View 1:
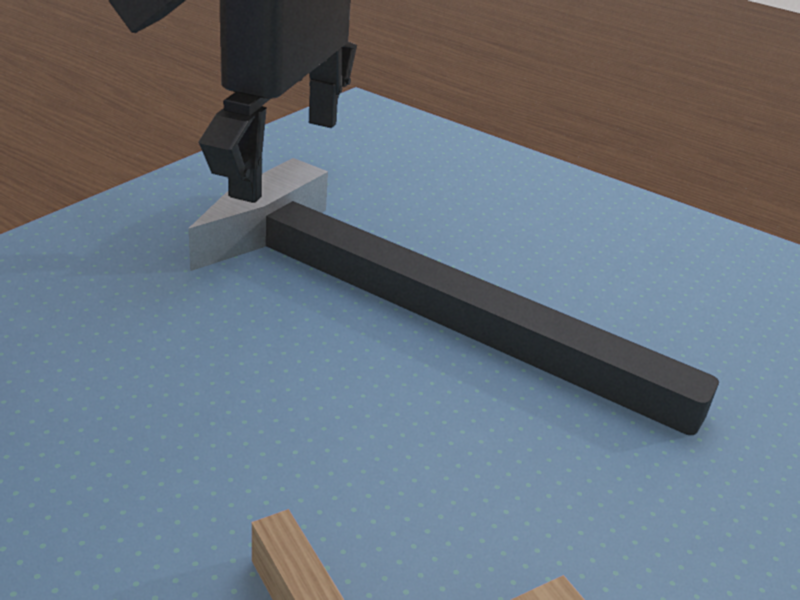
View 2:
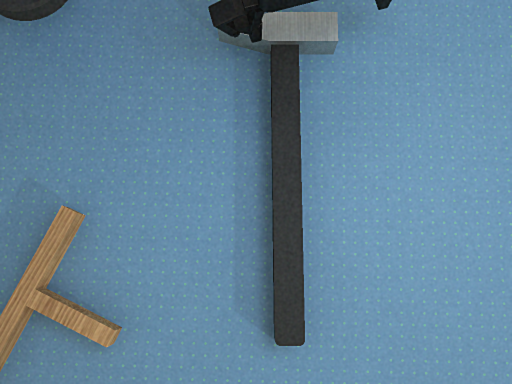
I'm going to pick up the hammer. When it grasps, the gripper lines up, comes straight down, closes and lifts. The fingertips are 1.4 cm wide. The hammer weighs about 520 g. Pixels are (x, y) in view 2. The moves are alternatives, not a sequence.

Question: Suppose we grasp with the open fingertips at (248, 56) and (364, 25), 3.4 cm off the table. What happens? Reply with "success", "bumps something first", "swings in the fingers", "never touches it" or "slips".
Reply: never touches it

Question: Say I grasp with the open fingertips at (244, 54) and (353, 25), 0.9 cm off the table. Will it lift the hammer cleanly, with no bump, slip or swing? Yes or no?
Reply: Yes

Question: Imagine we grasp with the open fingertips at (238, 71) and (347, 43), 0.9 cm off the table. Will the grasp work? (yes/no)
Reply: yes

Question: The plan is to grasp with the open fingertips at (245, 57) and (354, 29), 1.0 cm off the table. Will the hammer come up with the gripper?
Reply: Yes
